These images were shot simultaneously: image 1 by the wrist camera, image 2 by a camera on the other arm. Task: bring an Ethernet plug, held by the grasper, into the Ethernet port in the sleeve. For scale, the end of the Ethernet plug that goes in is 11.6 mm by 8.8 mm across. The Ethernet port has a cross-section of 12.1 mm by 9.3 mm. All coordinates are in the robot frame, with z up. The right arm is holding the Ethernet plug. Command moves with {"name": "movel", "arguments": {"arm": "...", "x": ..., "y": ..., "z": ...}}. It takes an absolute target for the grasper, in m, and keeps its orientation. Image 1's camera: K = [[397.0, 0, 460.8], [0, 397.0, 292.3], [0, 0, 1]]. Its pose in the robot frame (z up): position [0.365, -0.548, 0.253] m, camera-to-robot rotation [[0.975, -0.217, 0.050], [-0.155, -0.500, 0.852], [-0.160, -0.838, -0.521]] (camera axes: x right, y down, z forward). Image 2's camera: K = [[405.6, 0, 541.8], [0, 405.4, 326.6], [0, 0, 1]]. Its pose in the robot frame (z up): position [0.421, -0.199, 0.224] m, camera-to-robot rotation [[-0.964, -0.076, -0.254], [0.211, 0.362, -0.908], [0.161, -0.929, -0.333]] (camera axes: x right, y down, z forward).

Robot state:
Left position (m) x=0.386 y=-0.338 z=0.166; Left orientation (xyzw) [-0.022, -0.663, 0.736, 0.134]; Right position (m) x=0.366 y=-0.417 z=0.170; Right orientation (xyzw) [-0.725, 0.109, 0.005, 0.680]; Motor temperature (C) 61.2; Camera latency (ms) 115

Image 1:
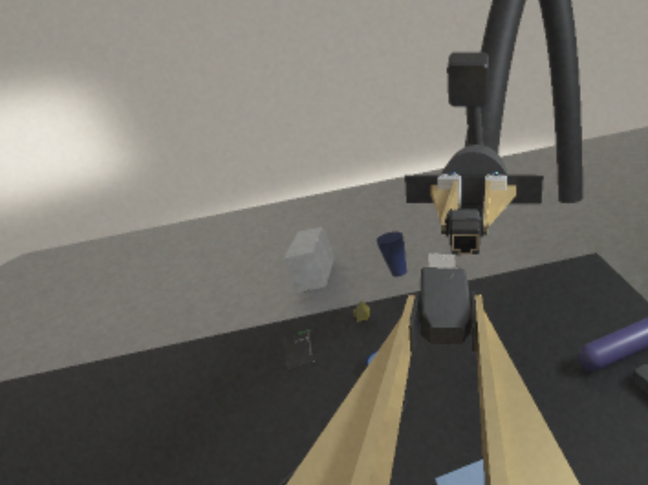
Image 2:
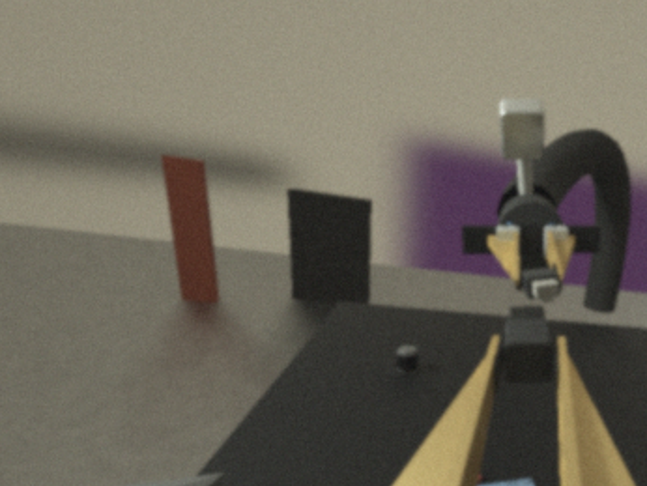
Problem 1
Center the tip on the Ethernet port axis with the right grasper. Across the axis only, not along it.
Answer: {"name": "movel", "arguments": {"arm": "right", "x": 0.377, "y": -0.419, "z": 0.167}}
